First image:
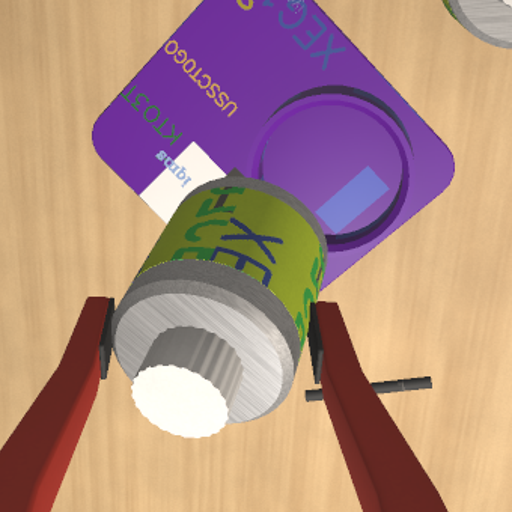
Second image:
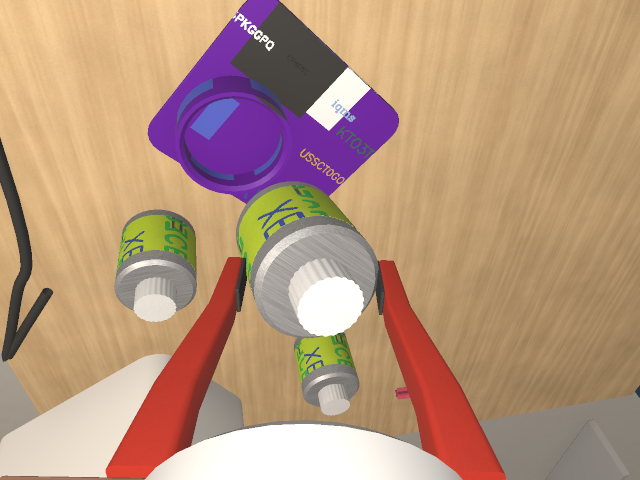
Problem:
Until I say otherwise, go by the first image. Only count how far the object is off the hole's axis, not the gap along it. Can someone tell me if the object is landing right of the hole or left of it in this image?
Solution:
It's landing left of it.

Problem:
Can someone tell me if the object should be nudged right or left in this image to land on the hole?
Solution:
It should be nudged right.

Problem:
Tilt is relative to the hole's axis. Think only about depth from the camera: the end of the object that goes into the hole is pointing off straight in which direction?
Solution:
Toward the camera

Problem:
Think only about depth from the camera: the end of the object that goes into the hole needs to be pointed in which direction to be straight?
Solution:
Away from the camera
